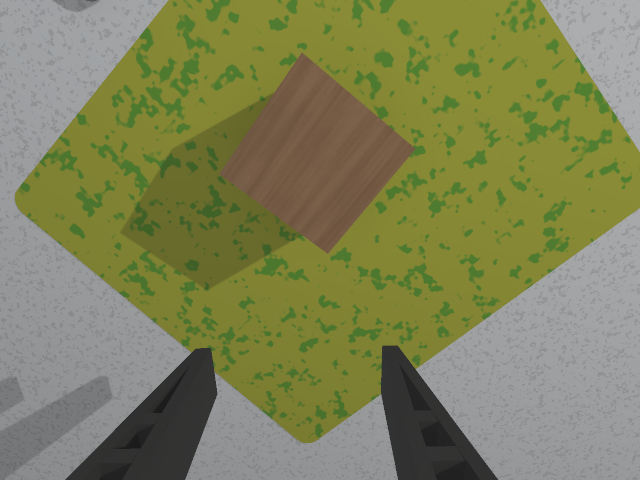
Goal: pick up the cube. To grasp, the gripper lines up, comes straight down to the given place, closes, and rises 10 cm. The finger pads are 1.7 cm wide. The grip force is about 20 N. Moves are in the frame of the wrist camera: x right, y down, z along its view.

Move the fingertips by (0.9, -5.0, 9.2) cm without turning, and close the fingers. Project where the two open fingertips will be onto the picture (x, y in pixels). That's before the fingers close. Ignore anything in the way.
(278, 222) and (369, 221)

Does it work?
No
